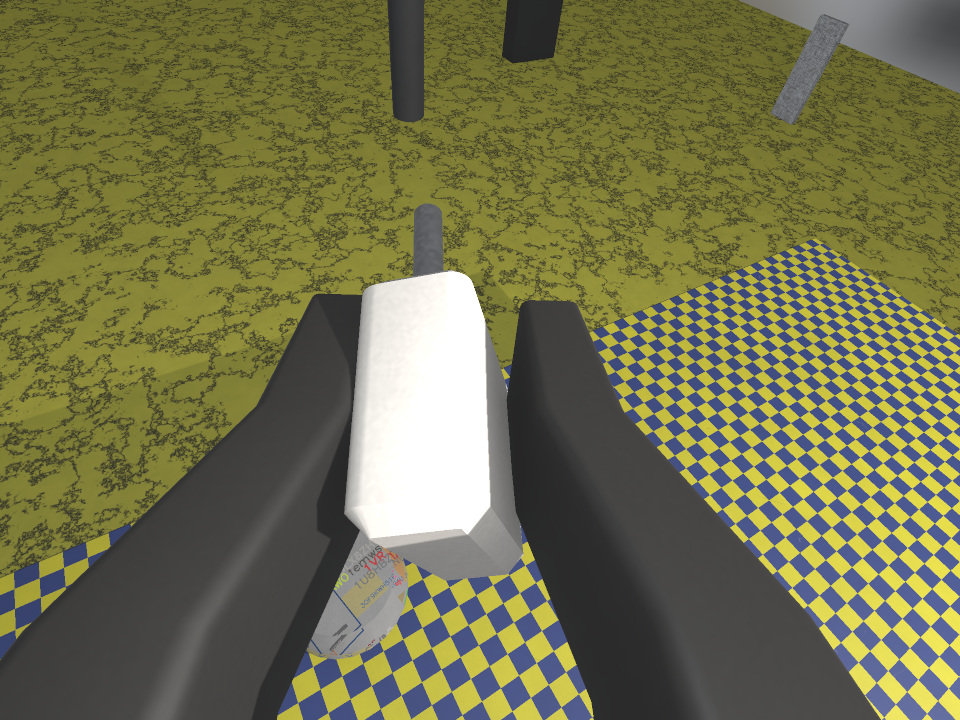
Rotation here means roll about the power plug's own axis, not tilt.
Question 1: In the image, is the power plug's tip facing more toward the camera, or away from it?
away
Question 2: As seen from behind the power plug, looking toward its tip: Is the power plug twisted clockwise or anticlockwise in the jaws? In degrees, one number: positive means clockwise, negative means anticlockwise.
-15.3
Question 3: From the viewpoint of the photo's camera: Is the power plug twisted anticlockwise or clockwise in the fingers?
anticlockwise
